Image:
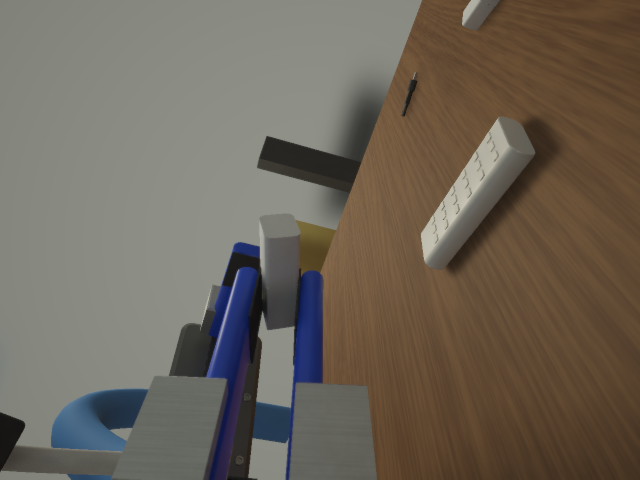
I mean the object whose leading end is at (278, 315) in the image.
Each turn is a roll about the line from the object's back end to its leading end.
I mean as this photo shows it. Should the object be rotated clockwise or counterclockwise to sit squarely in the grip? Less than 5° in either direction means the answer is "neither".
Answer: clockwise

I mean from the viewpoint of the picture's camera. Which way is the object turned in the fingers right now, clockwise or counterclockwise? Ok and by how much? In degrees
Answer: counterclockwise, 16°

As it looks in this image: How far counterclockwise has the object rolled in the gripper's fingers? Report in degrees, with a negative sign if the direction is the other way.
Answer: +16

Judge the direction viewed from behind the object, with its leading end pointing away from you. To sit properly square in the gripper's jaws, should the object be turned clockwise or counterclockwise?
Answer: clockwise
